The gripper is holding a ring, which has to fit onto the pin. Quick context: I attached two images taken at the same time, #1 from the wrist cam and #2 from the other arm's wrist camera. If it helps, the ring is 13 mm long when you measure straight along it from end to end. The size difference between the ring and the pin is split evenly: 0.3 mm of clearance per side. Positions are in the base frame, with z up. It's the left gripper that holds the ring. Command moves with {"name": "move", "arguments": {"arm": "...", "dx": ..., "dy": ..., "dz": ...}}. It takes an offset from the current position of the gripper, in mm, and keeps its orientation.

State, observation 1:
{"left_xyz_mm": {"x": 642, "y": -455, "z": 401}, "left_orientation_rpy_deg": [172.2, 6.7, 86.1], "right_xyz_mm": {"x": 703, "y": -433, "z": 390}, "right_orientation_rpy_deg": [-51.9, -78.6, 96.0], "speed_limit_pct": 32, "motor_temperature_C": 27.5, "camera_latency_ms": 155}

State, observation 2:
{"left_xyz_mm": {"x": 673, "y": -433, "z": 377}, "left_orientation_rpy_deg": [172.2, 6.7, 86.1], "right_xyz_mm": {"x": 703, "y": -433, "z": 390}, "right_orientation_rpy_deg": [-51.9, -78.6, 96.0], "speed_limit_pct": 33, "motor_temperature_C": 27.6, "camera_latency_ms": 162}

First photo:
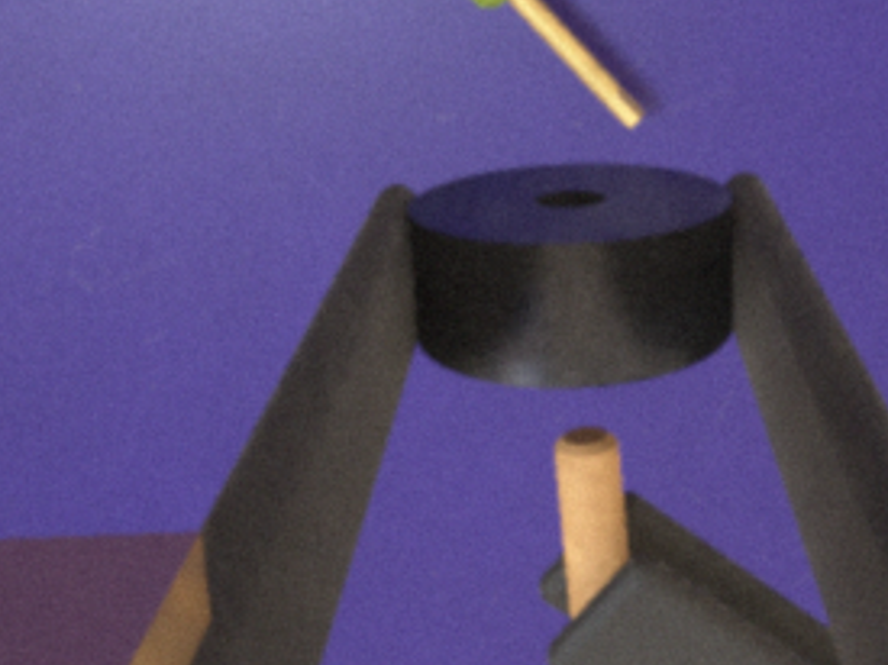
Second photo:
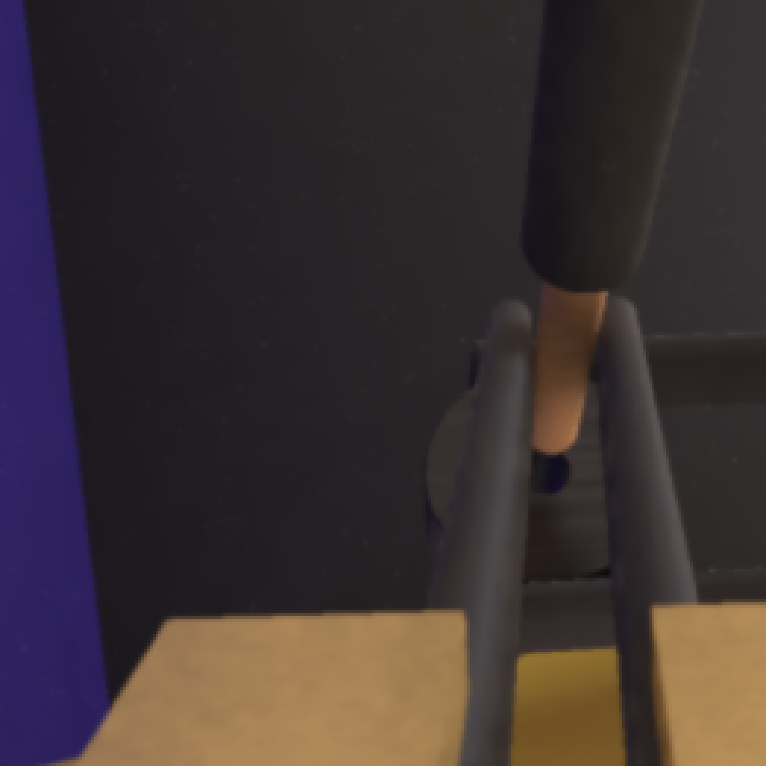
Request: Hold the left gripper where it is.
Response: {"name": "move", "arguments": {"arm": "left", "dx": 0, "dy": 0, "dz": 0}}
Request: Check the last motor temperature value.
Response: 27.6 C
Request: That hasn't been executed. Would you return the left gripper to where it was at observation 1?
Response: {"name": "move", "arguments": {"arm": "left", "dx": -31, "dy": -22, "dz": 24}}
